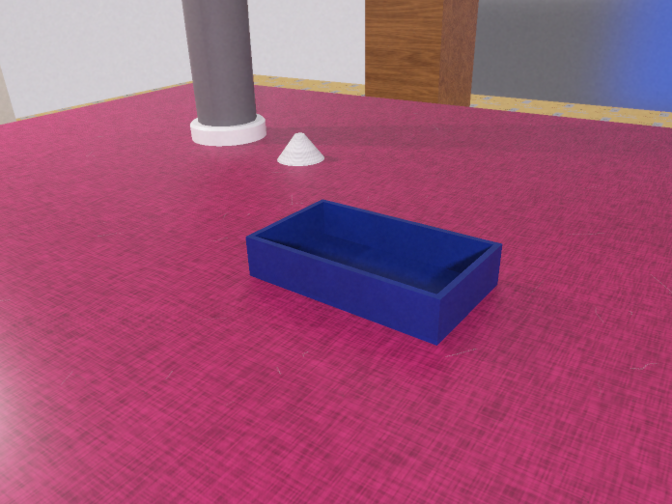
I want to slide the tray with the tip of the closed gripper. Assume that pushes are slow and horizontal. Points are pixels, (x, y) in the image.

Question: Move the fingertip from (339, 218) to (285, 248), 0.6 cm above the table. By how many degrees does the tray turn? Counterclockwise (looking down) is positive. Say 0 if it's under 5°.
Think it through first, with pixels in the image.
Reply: In the image, it goes mostly left.
The center of mass is at (370, 267).
The push's line passes above the center of mass.
Pushing left, above the center of mass, turns it counterclockwise.
Answer: 28
